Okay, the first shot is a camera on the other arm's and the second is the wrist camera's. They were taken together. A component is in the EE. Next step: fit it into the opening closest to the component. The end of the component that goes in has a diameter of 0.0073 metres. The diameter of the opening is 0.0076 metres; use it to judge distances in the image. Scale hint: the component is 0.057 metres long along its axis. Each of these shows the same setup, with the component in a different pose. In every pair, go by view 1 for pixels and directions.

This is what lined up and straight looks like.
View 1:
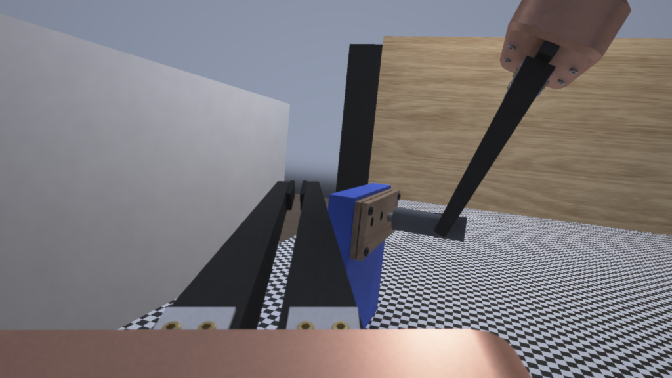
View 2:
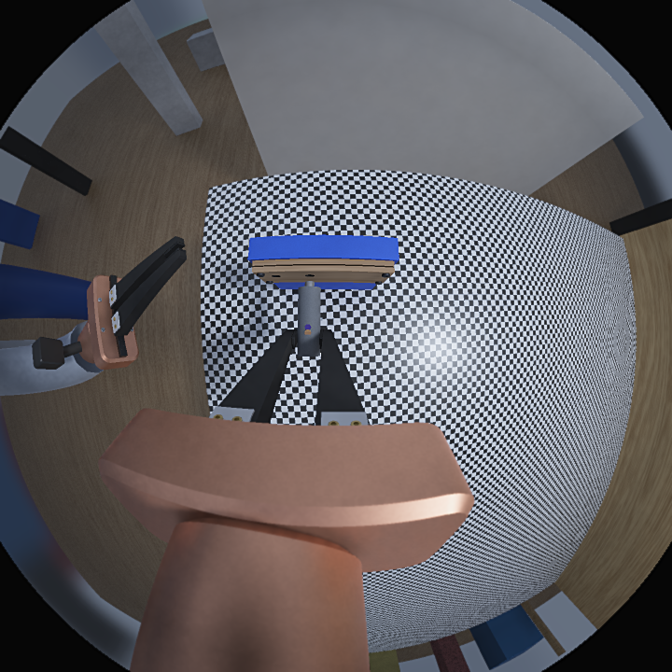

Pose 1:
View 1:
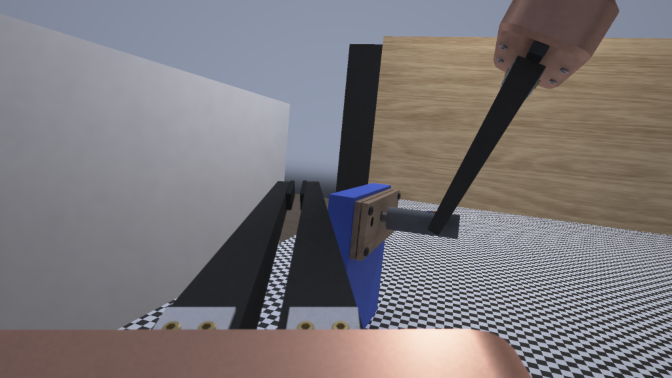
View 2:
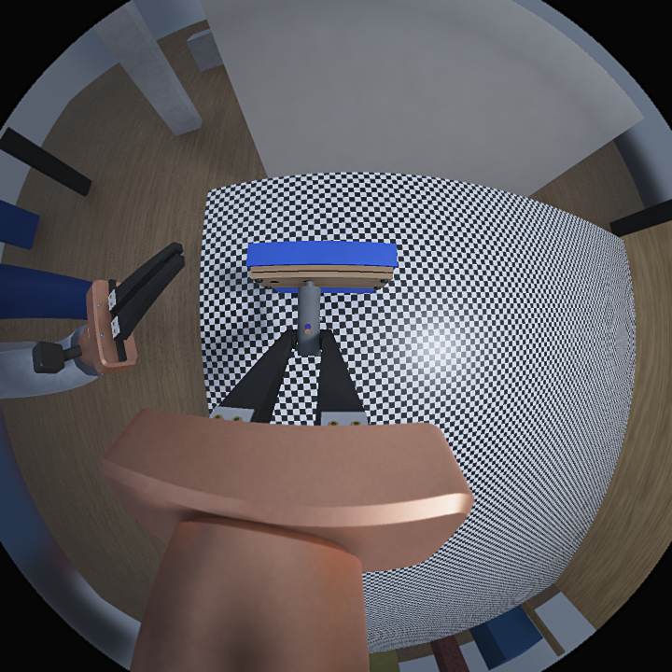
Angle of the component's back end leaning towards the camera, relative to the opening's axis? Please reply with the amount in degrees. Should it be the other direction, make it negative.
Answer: 0
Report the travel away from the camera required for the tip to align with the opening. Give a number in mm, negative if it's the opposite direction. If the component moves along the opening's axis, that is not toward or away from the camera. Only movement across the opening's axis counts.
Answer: -0.9
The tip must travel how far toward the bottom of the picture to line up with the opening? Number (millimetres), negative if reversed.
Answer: -0.9
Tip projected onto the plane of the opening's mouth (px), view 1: (381, 217)
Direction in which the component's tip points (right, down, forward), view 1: [-0.94, -0.10, 0.34]

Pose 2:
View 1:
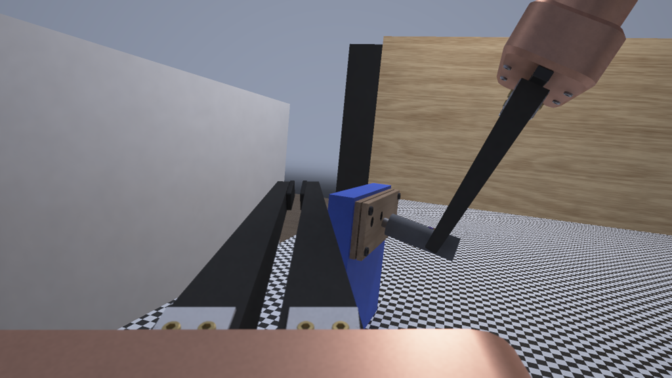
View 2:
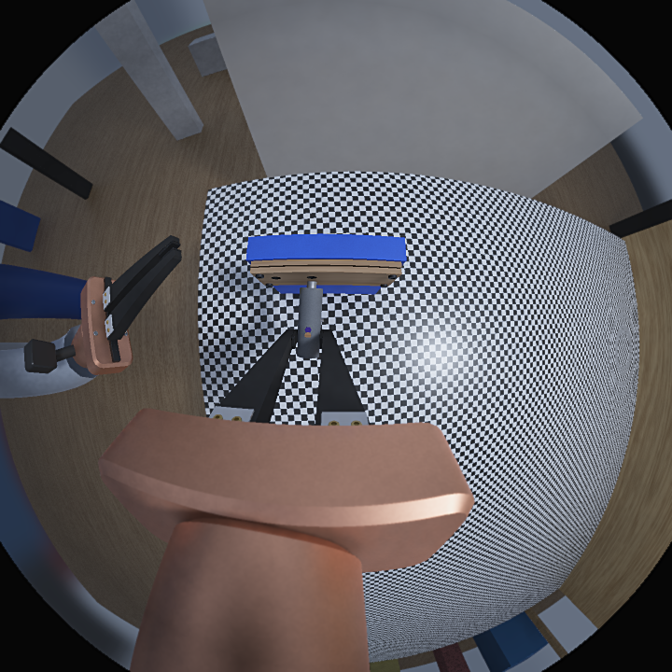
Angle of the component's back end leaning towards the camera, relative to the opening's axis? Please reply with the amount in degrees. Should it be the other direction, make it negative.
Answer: +1
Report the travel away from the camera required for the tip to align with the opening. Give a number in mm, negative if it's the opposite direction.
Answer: -0.7
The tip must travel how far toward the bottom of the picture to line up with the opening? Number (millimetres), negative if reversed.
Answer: -4.4
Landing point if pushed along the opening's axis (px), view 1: (380, 221)
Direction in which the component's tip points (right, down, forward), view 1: [-0.87, -0.32, 0.36]

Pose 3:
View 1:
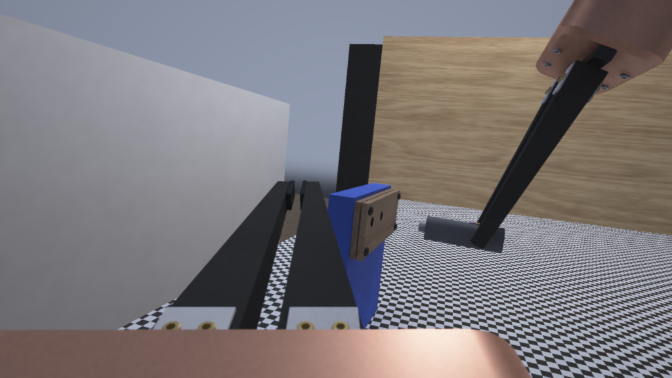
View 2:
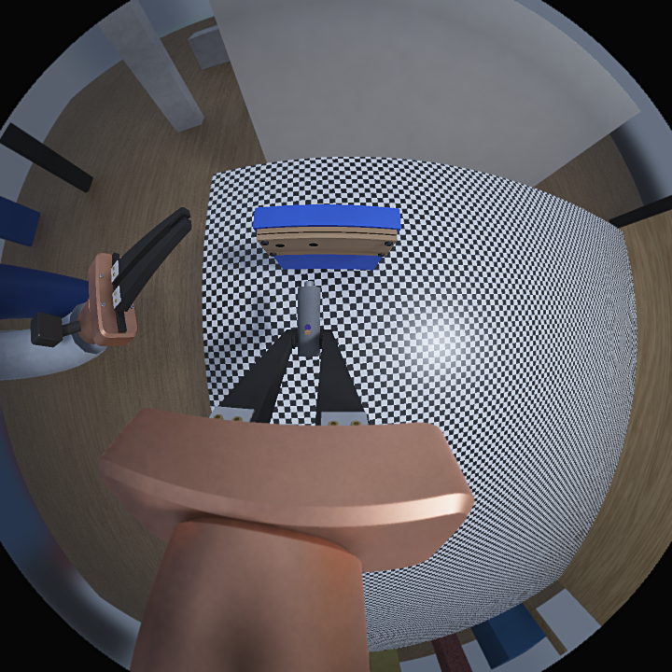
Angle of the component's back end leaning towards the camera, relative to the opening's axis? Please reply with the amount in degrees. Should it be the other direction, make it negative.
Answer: -1
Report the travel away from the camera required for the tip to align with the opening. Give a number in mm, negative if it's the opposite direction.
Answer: +2.3
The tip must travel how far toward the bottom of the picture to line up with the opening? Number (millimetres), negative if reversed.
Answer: -3.1
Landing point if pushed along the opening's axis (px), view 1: (380, 219)
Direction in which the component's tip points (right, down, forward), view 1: [-0.93, -0.14, 0.33]

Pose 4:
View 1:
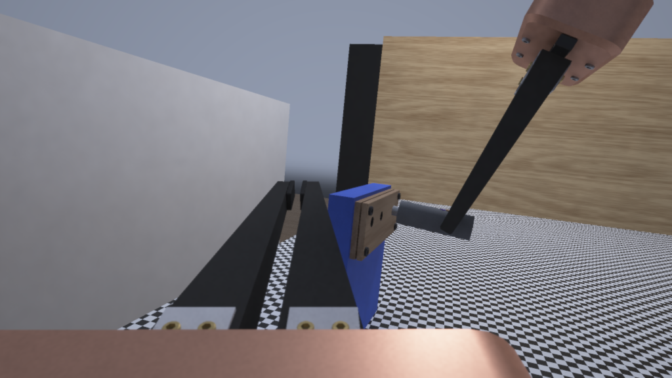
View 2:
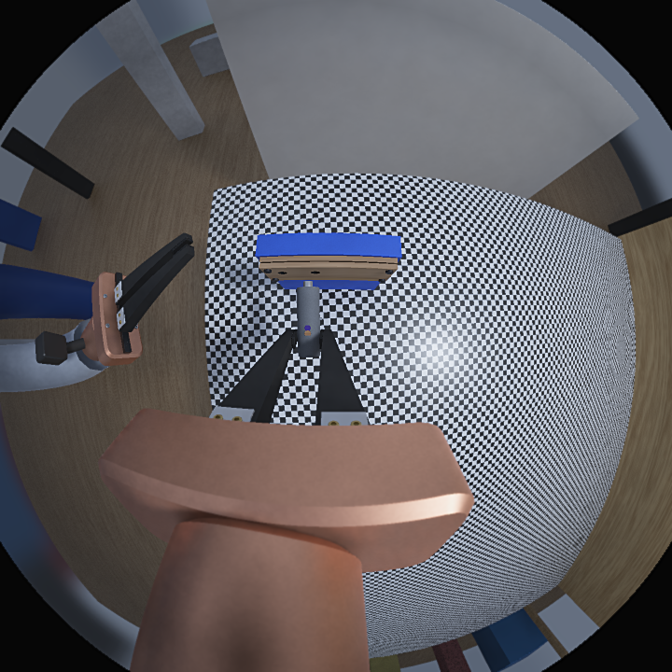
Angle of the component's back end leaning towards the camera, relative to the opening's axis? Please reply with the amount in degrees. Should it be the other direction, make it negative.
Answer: -2
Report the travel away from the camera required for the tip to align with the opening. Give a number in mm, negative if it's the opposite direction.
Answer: +6.3
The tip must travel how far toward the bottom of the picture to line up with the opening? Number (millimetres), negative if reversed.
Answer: +5.7
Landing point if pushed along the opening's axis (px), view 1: (380, 208)
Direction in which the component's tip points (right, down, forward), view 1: [-0.93, -0.21, 0.31]
